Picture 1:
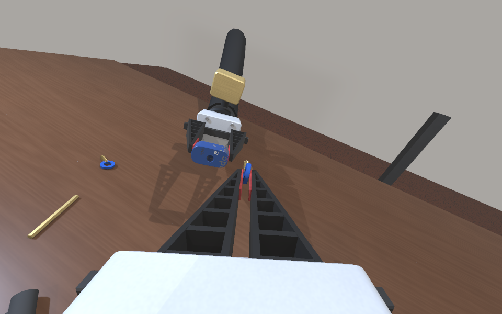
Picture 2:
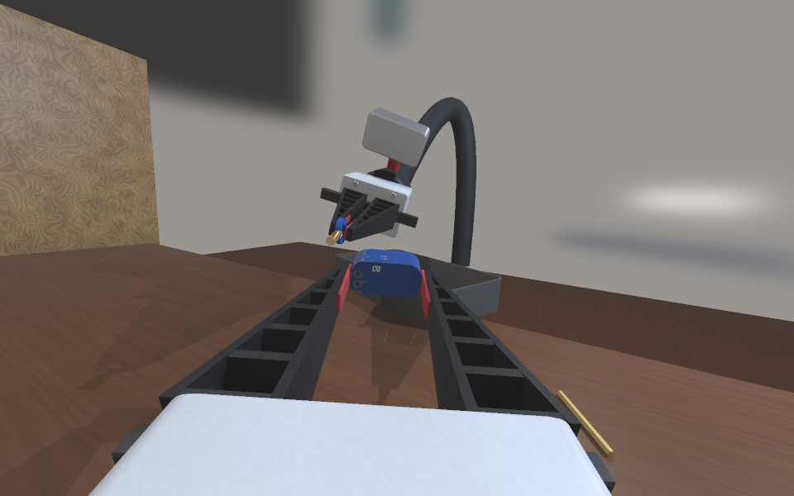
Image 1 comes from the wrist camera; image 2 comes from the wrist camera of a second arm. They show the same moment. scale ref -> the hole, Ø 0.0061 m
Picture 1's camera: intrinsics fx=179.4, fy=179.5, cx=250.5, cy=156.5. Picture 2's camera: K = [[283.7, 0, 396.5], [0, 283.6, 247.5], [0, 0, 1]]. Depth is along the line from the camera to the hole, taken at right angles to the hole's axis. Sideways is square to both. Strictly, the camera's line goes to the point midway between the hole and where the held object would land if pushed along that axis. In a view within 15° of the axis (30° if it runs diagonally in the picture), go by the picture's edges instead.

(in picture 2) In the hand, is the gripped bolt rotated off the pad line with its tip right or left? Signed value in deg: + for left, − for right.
-2

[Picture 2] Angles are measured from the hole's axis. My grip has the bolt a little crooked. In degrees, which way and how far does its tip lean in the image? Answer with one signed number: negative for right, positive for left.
5°

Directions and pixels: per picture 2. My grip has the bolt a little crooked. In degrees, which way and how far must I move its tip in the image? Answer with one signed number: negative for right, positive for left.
-5°
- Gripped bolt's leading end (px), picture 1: [246, 163]
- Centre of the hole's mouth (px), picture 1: [210, 158]
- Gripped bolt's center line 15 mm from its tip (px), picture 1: [246, 170]
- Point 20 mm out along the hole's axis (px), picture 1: [207, 167]
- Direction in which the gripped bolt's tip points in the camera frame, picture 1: [-0.02, -0.34, 0.94]
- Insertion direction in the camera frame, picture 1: [-0.11, -0.34, 0.93]
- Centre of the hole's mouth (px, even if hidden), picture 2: [385, 267]
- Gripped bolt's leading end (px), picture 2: [330, 241]
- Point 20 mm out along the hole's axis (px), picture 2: [387, 253]
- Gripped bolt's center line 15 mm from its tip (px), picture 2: [338, 233]
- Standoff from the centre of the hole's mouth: 11.3 mm
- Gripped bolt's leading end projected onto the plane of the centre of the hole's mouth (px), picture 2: [325, 248]
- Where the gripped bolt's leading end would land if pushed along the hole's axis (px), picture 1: [245, 158]

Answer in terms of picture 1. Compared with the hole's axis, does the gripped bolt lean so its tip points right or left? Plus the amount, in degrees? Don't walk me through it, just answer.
Right, 5°
